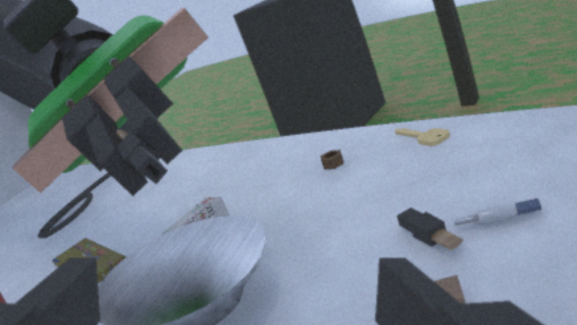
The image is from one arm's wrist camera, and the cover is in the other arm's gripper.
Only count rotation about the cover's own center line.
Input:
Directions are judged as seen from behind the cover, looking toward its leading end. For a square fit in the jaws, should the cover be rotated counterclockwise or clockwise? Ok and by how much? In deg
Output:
7° counterclockwise
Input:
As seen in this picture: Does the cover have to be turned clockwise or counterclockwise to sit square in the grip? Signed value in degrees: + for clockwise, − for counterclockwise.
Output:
7
